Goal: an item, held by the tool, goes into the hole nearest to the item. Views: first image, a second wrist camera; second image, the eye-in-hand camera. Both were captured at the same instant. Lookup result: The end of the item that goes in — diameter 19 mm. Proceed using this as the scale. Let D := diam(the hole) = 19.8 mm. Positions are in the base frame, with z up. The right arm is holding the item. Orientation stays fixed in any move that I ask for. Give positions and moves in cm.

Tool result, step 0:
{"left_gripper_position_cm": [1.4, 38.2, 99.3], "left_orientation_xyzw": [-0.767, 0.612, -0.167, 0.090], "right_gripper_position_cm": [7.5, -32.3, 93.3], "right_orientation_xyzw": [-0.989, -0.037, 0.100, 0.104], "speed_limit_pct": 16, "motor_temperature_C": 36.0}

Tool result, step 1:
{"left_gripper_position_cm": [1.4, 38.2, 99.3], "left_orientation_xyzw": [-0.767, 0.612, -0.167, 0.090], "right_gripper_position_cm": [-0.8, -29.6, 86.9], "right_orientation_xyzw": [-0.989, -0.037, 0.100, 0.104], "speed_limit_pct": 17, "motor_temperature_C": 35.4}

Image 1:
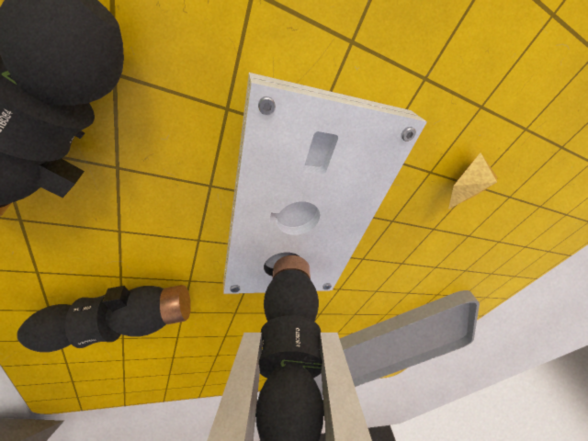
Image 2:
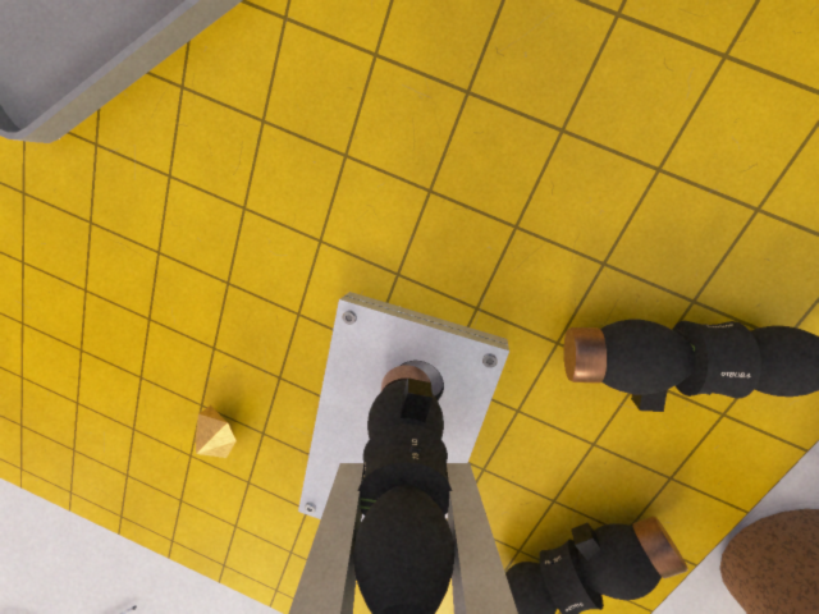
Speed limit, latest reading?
17%

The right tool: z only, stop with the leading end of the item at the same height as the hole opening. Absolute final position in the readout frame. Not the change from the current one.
[-0.8, -29.6, 86.7]

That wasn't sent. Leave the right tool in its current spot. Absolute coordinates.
[-0.8, -29.6, 86.9]
